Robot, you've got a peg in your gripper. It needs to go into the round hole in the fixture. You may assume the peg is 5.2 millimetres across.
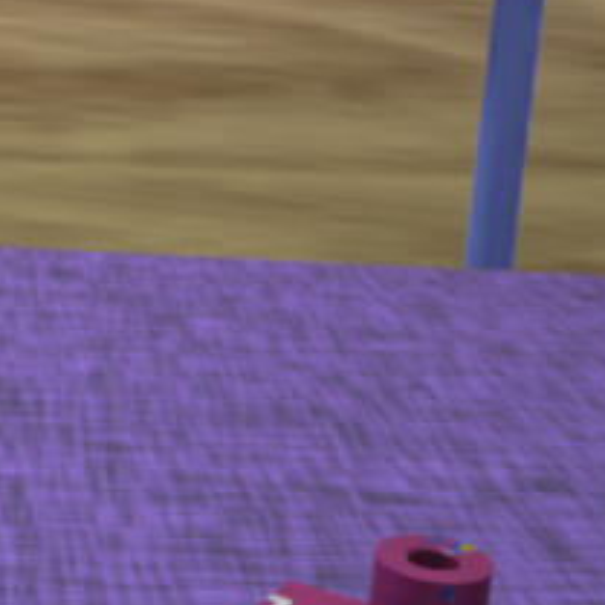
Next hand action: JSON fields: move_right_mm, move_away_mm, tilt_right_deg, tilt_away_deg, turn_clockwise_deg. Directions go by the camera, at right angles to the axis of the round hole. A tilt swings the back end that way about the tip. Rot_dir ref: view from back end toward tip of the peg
{"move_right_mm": -1.7, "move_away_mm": -9.2, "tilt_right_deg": 1, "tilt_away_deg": -2, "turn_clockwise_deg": 0}
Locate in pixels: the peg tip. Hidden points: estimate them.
[487, 266]
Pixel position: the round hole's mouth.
[433, 558]
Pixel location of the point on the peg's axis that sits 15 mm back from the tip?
[504, 127]
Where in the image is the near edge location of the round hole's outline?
[432, 568]
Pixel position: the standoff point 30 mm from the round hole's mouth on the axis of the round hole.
[468, 288]
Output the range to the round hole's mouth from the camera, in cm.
19.0 cm
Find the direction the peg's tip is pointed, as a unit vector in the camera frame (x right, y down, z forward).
[-0.07, 0.97, 0.23]
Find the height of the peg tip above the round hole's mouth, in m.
0.0305 m
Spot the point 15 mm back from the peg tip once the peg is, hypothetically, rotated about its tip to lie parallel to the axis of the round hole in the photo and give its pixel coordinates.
[505, 127]
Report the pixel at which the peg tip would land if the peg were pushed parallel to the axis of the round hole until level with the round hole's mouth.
[453, 529]
